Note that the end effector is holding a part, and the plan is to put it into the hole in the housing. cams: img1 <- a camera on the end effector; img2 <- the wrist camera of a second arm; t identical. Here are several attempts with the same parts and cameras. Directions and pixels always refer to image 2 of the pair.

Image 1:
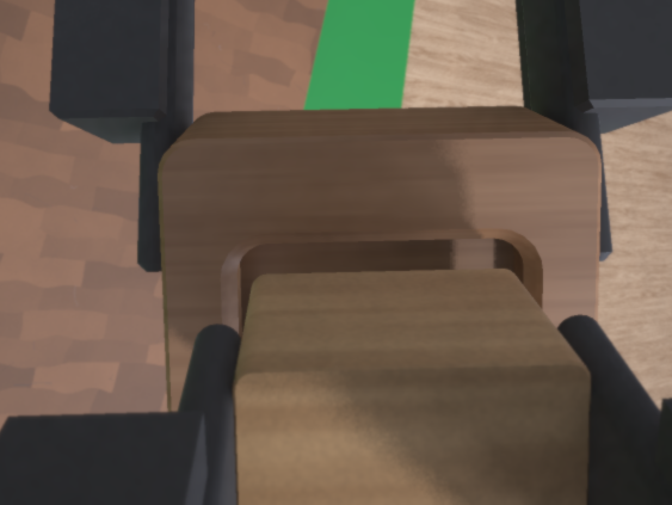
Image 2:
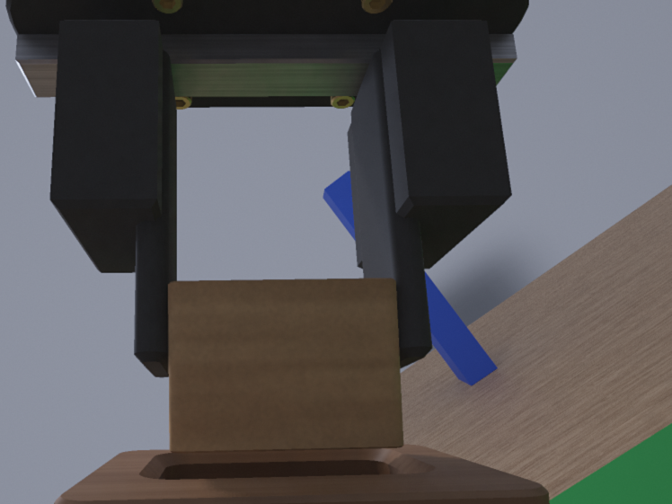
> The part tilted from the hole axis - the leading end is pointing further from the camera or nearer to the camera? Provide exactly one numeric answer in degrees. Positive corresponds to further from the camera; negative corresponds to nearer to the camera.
0
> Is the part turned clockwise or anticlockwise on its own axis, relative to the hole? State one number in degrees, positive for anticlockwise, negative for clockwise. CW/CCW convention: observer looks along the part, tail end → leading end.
0
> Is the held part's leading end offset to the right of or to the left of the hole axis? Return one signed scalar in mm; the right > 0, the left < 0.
0.0

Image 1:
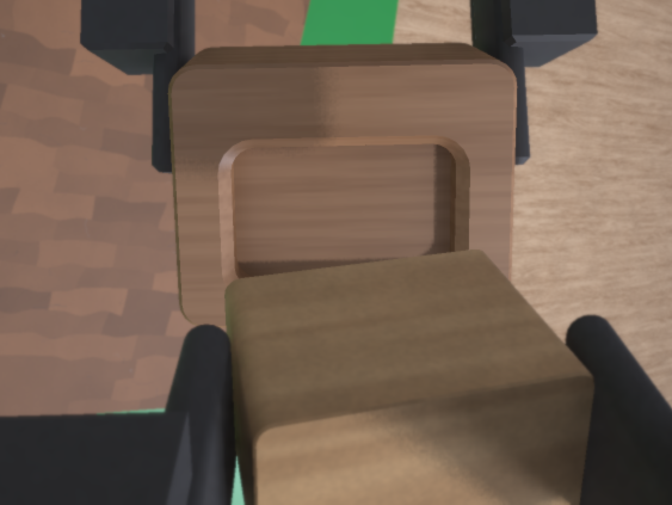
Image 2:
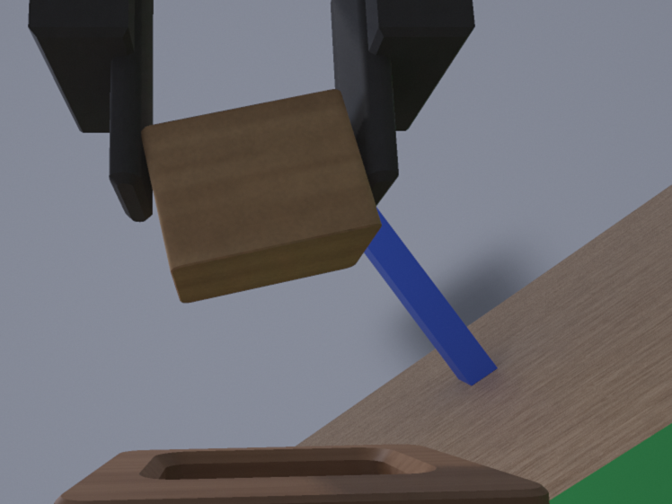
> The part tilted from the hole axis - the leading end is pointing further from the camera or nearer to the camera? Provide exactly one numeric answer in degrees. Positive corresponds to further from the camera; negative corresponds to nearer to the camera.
-6
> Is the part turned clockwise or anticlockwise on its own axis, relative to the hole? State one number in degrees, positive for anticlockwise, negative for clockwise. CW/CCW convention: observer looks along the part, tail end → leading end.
0
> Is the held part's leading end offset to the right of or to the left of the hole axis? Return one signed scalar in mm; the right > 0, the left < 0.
-0.4

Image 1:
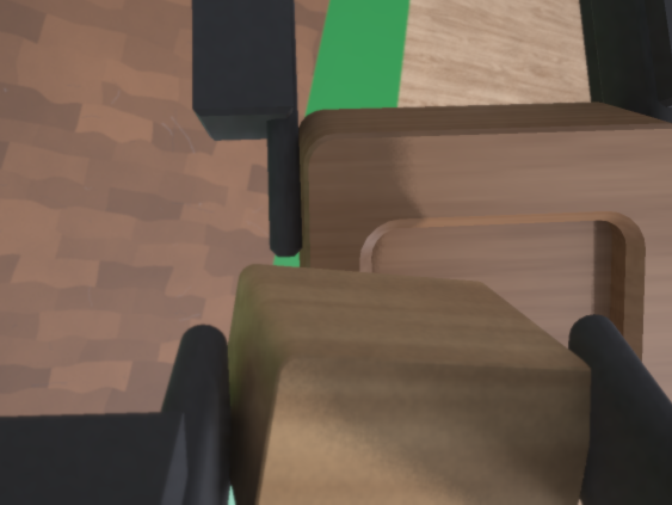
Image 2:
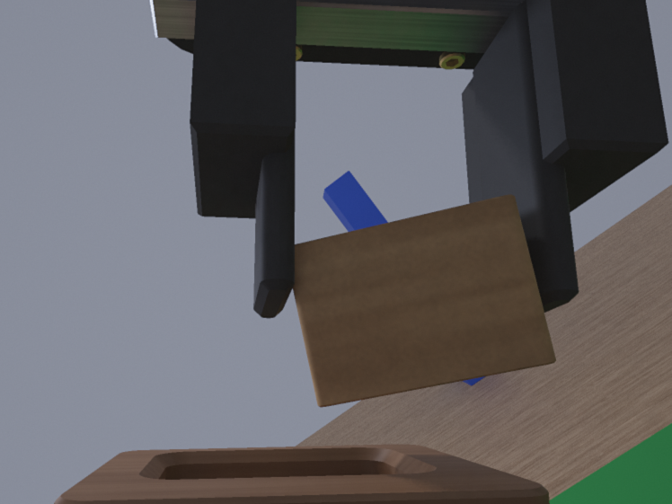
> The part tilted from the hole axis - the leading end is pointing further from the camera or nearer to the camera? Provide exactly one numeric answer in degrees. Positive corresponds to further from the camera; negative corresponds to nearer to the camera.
3
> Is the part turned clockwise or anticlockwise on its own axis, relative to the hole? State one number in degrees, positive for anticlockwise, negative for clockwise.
-11
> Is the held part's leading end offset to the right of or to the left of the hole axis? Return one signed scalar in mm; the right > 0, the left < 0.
22.8

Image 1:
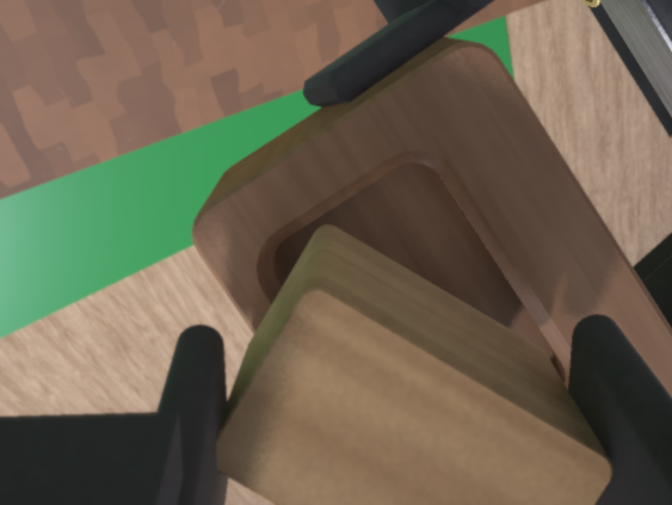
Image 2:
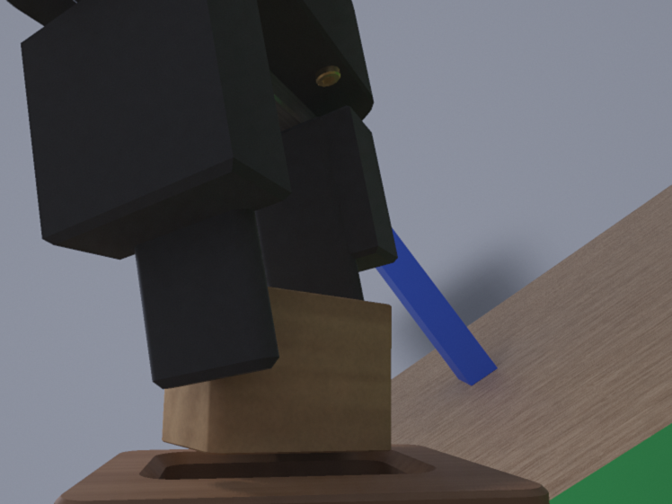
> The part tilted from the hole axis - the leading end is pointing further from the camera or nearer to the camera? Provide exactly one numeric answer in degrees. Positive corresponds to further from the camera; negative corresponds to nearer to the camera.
-1
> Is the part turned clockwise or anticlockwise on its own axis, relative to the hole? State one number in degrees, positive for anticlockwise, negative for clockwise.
27
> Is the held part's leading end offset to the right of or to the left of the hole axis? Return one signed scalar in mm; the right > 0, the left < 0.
-0.8

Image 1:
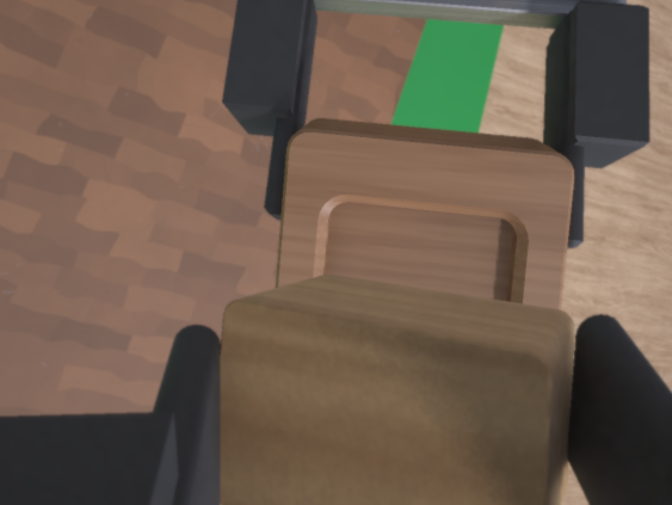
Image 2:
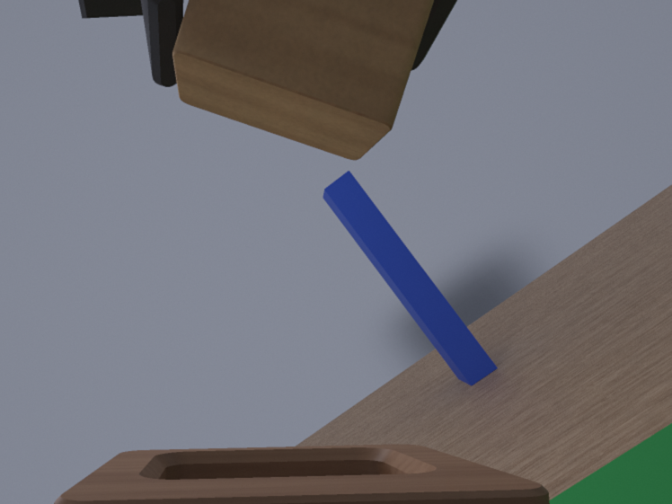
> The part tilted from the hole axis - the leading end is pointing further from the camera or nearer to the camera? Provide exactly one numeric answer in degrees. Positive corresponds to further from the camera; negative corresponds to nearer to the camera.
6
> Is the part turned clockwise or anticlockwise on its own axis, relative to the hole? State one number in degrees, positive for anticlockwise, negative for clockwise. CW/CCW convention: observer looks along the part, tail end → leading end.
2
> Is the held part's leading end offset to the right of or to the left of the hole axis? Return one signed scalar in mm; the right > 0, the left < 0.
0.7
